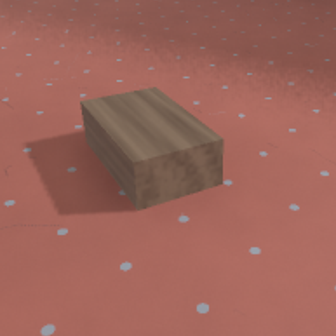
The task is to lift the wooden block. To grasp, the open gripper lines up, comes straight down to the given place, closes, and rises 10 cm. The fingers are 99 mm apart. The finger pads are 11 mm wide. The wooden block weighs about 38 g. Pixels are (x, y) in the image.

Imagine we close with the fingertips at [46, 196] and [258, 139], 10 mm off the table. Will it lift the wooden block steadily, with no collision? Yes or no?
Yes
